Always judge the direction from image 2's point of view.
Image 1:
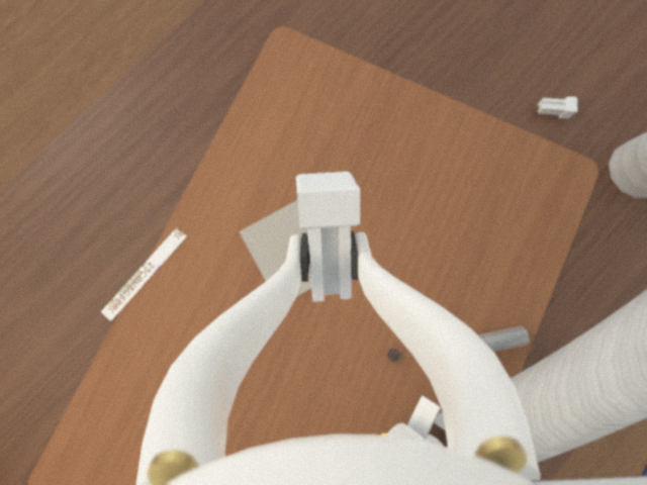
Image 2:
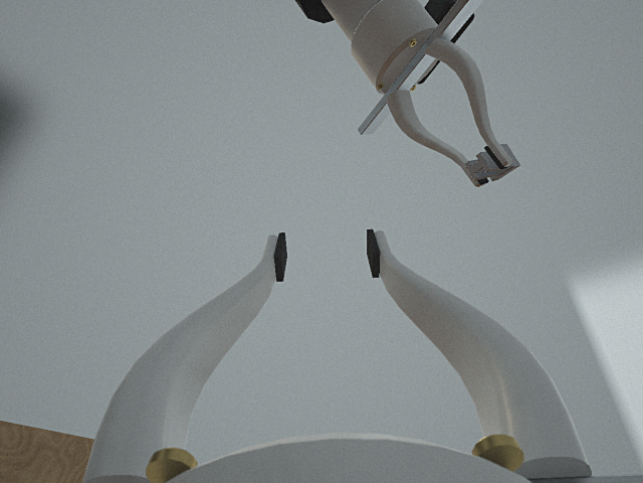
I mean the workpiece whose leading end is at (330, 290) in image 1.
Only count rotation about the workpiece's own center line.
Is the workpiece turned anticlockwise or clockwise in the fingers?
Clockwise
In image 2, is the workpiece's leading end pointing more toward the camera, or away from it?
Toward
